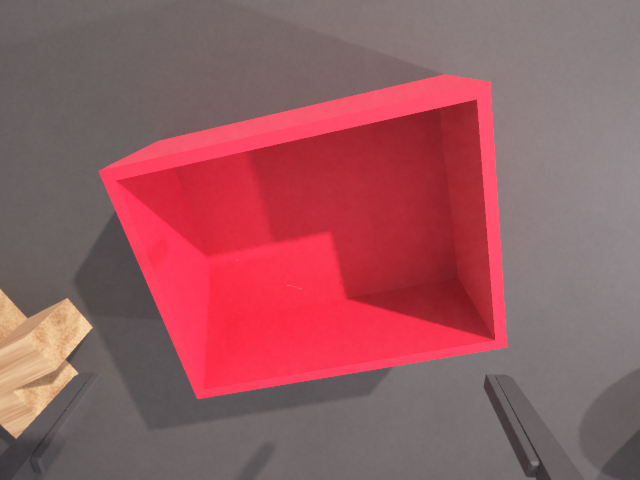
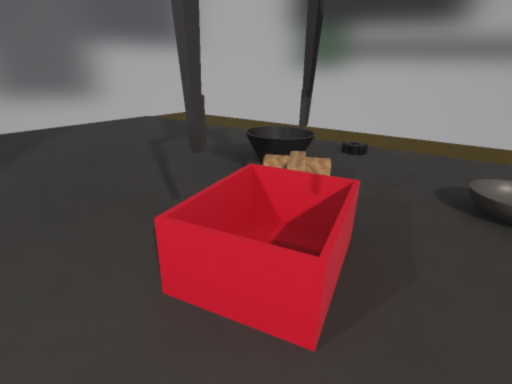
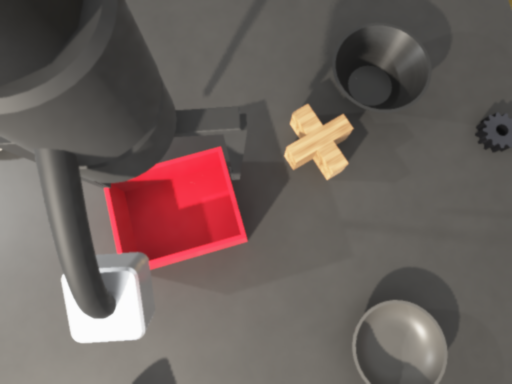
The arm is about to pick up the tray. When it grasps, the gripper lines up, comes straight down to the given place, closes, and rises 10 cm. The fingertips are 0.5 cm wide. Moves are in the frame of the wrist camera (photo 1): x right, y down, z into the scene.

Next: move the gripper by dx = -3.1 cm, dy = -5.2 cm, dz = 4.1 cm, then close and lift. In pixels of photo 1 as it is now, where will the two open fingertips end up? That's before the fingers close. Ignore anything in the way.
(75, 202) and (356, 202)

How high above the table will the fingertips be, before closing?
2.9 cm

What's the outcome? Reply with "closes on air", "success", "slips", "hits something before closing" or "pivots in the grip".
success

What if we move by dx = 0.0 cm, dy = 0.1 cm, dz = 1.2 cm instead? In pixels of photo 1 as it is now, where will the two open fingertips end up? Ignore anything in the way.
(124, 367) and (468, 368)

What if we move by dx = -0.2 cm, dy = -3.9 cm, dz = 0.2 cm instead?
(99, 238) and (472, 238)

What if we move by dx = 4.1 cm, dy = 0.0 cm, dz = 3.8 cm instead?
(268, 344) and (556, 345)
